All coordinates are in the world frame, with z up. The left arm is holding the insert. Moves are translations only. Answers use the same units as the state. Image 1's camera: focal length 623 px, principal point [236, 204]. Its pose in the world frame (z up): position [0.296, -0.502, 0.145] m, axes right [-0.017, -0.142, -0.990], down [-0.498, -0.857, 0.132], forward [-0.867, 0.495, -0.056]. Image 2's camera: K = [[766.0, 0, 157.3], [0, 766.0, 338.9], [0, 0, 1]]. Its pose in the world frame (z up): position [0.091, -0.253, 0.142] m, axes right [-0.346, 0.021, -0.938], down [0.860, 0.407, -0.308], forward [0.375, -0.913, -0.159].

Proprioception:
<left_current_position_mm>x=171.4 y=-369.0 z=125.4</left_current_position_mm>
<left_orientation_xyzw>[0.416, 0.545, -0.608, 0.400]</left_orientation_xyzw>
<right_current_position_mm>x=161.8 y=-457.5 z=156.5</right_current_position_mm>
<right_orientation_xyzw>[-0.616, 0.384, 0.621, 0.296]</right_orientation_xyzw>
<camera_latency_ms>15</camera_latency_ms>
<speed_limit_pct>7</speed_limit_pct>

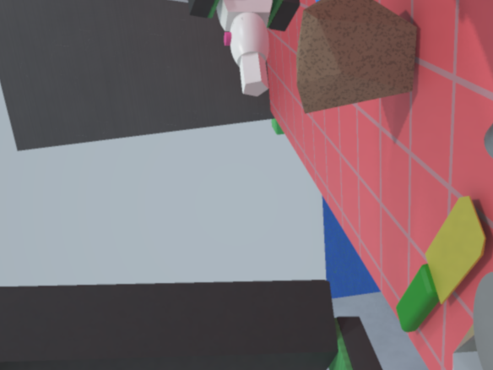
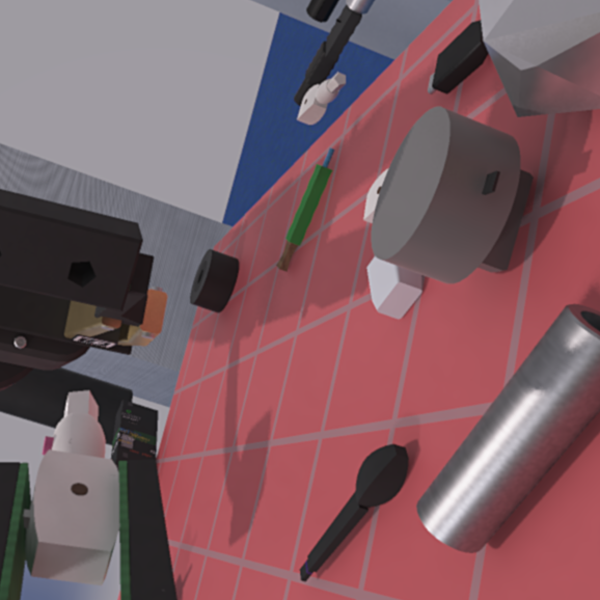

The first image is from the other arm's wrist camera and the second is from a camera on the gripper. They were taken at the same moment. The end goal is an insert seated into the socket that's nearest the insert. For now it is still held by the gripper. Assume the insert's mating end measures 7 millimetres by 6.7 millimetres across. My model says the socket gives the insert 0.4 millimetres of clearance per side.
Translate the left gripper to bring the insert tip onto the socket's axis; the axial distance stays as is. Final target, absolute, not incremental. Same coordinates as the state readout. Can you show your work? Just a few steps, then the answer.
Now at x=171.4 y=-369.0 z=125.4
Move by x=-8.7 y=0.1 z=1.4
x: 171.4 - 8.7 = 162.7
y: -369.0 + 0.1 = -368.9
z: 125.4 + 1.4 = 126.8
Answer: x=162.7 y=-368.9 z=126.8

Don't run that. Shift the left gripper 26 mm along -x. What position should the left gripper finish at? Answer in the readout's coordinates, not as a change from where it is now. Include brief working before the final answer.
Now at x=171.4 y=-369.0 z=125.4
Move by x=-26.0 y=0.0 z=0.0
x: 171.4 - 26.0 = 145.4
y: -369.0 + 0.0 = -369.0
z: 125.4 + 0.0 = 125.4
Answer: x=145.4 y=-369.0 z=125.4

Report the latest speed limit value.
7%
